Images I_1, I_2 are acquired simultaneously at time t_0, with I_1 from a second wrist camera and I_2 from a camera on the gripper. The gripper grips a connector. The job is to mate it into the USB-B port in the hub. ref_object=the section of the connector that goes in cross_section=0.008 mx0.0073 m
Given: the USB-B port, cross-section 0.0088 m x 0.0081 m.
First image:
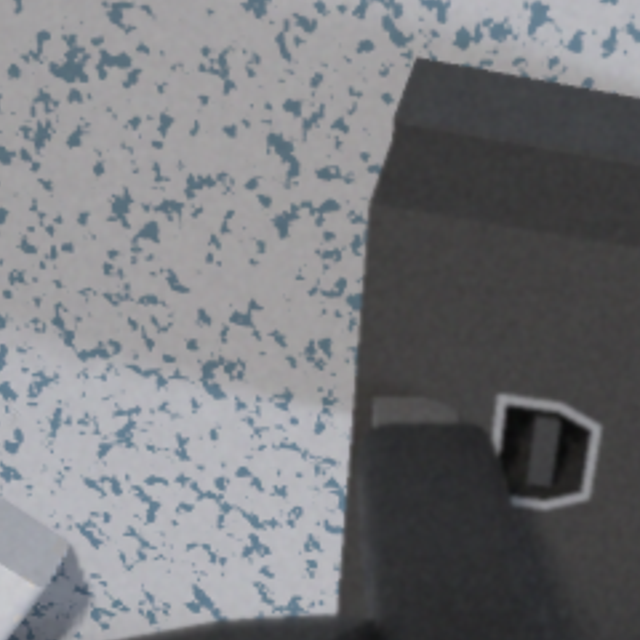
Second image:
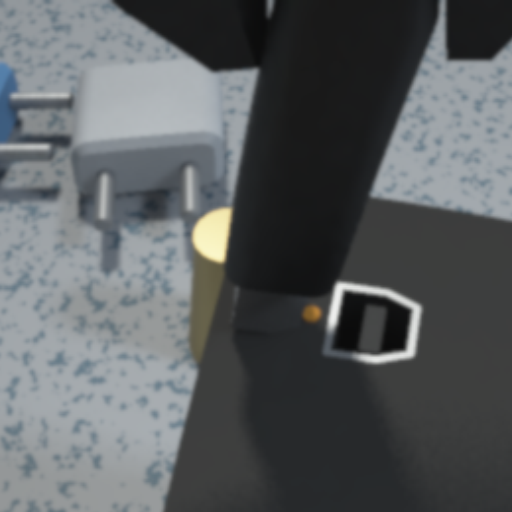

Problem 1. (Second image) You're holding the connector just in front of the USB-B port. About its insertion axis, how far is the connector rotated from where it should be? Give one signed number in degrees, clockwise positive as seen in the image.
-6.0°
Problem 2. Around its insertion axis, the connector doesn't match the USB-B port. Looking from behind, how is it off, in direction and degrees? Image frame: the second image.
Counter-clockwise by 6.0°
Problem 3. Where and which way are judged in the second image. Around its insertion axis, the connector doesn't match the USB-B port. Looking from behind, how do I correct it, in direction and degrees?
Clockwise by 6.0°
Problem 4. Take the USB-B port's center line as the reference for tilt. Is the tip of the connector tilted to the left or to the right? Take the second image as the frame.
The tip is tilted to the left.
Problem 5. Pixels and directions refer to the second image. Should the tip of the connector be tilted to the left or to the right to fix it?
The tip should be tilted to the right.
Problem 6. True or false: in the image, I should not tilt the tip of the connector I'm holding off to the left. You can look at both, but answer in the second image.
True
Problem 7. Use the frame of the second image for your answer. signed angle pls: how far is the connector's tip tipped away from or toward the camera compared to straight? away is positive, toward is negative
+5.2°
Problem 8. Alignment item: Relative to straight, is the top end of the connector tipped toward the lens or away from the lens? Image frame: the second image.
The top end is tipped 5.2° toward the lens.
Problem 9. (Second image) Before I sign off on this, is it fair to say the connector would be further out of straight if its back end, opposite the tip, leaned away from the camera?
No
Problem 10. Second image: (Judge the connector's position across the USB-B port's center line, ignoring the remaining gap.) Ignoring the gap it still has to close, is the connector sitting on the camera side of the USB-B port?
No
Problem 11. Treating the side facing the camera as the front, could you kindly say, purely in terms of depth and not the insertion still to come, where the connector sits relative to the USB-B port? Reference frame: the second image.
Behind it
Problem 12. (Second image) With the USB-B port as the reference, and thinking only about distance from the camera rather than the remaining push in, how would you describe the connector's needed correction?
Closer to the camera
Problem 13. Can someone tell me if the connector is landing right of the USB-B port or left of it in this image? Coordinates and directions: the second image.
It's landing left of it.
